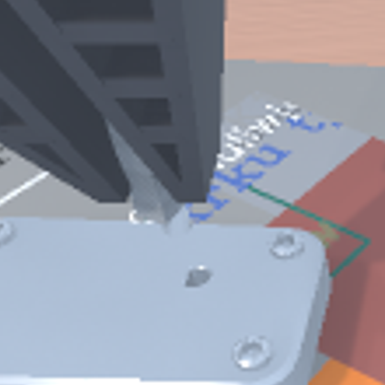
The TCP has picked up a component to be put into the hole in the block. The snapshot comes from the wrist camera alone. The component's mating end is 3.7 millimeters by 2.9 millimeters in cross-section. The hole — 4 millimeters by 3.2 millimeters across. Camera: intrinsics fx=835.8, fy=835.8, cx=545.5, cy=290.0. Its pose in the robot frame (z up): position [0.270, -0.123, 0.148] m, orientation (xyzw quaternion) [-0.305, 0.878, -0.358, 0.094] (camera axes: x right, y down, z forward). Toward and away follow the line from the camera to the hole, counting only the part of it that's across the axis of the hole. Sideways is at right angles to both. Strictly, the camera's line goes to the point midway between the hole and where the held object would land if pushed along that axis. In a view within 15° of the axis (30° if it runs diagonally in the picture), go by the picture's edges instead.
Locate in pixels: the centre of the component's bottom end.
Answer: (177, 228)
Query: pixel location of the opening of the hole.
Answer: (195, 276)
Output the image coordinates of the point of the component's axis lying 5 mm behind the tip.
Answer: (169, 200)
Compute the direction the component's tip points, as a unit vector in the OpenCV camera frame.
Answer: [-0.12, 0.66, 0.74]
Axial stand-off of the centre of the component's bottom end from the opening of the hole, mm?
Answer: 10 mm
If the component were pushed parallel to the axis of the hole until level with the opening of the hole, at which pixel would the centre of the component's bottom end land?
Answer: (195, 276)
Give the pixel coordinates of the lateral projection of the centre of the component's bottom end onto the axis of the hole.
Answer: (177, 227)
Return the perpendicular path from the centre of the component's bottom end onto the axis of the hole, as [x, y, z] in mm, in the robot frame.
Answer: [0.0, -0.1, 0.0]
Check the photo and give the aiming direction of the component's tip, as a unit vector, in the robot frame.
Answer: [0.07, 0.02, -1.00]
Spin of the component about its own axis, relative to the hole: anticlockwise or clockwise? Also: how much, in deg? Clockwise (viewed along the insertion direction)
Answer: Hard to tell from this view: somewhere between 55° clockwise and 9° clockwise. A closer look or another angle would help.
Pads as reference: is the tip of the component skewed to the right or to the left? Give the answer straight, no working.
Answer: left
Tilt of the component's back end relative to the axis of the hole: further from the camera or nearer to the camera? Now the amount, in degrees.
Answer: Can't tell exactly from this view: probably between 13° nearer and 16° further. A closer look or another angle would help.
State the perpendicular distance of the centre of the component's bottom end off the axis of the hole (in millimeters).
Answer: 0
